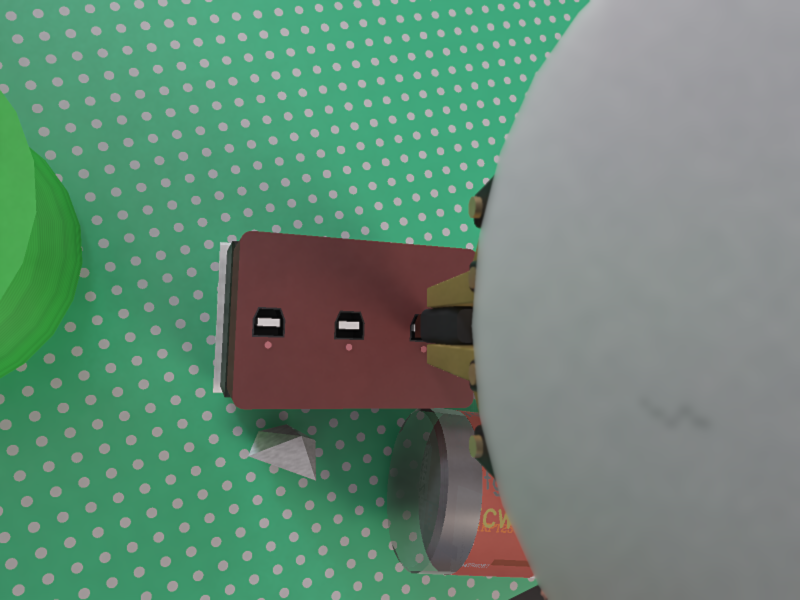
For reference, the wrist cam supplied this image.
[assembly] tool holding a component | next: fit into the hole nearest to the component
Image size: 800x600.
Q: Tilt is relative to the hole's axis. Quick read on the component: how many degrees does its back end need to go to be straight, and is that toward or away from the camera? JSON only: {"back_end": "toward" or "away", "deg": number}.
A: {"back_end": "away", "deg": 5}

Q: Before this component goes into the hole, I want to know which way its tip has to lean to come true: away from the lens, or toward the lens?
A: Toward the lens

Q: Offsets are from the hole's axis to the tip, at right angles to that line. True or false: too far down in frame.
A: False

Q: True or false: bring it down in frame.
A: True

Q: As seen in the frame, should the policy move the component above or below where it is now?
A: Below
